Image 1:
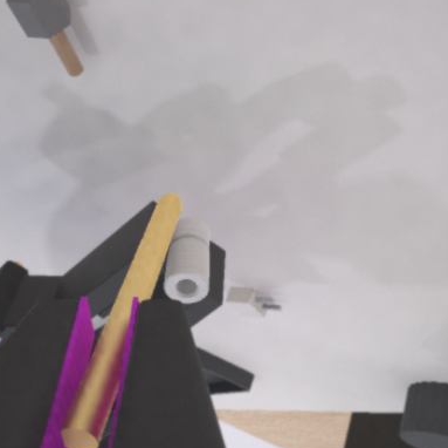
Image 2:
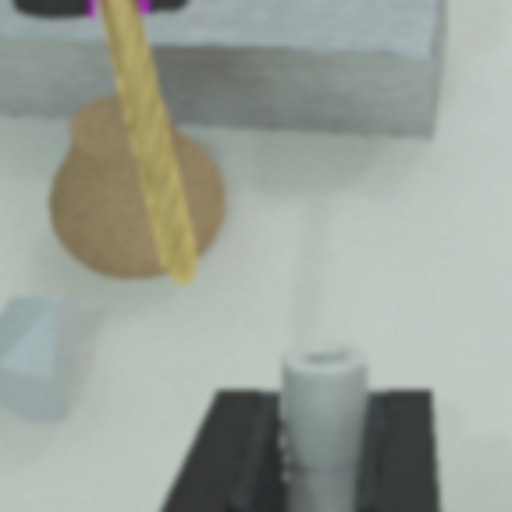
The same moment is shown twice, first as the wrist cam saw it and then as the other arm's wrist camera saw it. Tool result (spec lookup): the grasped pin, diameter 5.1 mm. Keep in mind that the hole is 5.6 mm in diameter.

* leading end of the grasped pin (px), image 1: (173, 197)
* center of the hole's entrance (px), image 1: (186, 288)
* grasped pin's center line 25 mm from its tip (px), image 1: (144, 271)
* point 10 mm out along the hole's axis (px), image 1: (184, 318)
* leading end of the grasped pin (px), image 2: (184, 282)
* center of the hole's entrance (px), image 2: (324, 354)
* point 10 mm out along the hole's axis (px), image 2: (321, 280)
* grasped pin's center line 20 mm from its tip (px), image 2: (152, 146)
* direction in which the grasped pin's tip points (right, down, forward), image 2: [0.15, 0.92, 0.38]
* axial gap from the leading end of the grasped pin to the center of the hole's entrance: 3.4 mm
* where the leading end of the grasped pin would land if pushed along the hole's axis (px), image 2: (186, 305)
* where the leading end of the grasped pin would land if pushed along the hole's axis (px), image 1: (174, 188)
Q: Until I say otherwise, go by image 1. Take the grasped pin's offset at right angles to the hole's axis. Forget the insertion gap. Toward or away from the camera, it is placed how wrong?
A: Too much toward the camera
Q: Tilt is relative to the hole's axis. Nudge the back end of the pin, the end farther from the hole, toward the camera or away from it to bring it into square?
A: Away from it
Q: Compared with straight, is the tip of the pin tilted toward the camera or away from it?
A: The tip is tilted 3° away from the camera.
